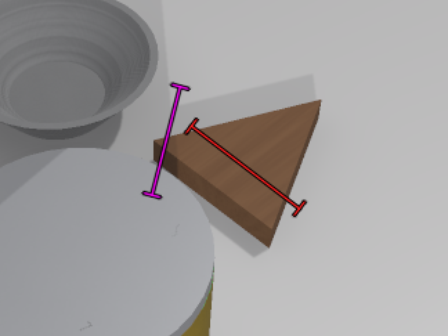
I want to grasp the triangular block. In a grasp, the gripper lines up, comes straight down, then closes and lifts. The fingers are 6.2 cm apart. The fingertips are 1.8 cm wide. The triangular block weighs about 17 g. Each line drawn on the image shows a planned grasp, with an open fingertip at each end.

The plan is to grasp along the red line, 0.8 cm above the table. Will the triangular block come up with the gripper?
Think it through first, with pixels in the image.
Open fingertips: (191, 126) and (299, 208)
Way in: clear.
The fingers overlap it by 0.4 cm from their tips.
Width at the pads: 5.4 cm
Once gripped, the pads press on it about 25° from head-on.
Weight: about 17 g
Center of mass: (248, 163), 0.4 cm horizontally from the middle of where it's gripped
The pads can hold that.
Answer: Yes.
